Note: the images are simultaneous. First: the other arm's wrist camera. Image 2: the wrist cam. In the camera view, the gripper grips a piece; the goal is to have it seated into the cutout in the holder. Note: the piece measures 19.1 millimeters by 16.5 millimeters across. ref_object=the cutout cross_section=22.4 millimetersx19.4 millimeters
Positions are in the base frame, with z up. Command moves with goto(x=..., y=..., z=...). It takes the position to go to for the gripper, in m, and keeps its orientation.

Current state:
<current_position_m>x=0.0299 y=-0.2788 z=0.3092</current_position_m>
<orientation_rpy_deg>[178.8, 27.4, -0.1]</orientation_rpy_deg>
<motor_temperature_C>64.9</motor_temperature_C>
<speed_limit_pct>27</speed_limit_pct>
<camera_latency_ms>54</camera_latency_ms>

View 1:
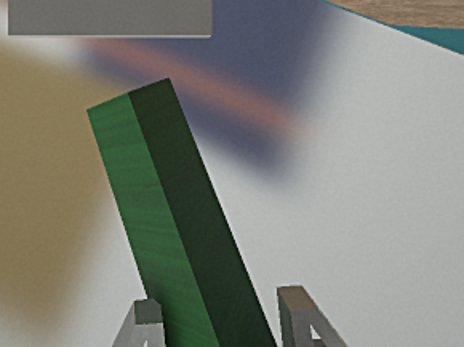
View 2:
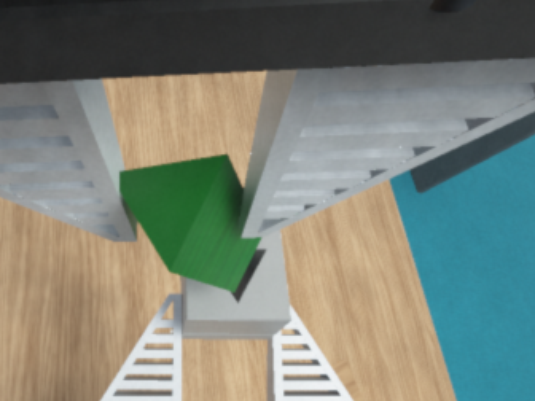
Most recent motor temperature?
64.9 C
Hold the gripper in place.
goto(x=0.0299, y=-0.2788, z=0.3092)
